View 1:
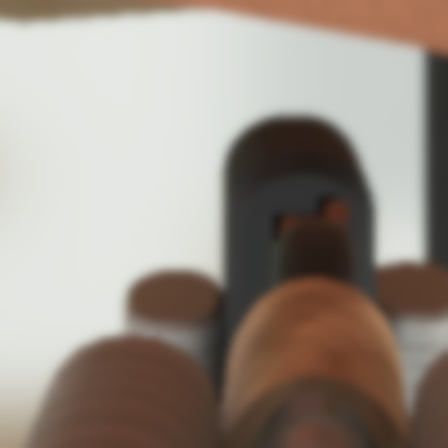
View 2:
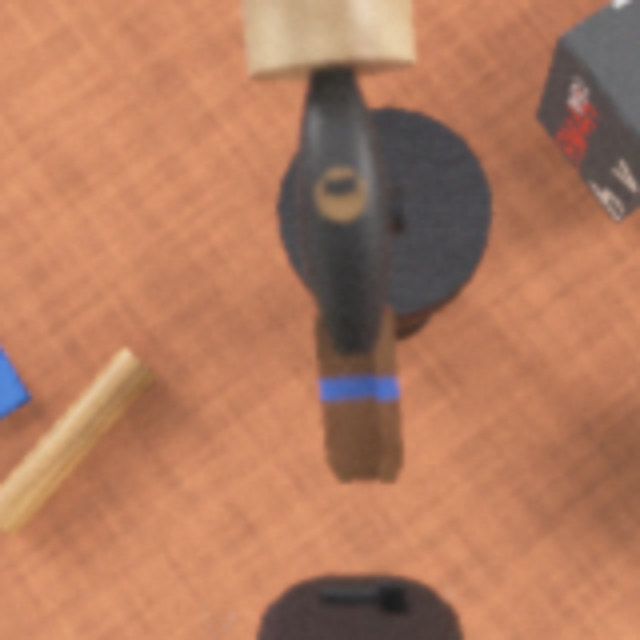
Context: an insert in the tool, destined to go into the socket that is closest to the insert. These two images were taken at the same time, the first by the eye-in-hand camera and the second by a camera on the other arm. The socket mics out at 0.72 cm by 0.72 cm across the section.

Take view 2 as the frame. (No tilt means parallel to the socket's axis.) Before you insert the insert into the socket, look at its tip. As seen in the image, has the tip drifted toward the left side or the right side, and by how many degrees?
The right side, 5 degrees
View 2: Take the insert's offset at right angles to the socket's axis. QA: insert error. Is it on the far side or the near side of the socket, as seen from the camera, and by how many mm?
Far side, 4 mm
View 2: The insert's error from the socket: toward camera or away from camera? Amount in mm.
Away from camera, 4 mm.
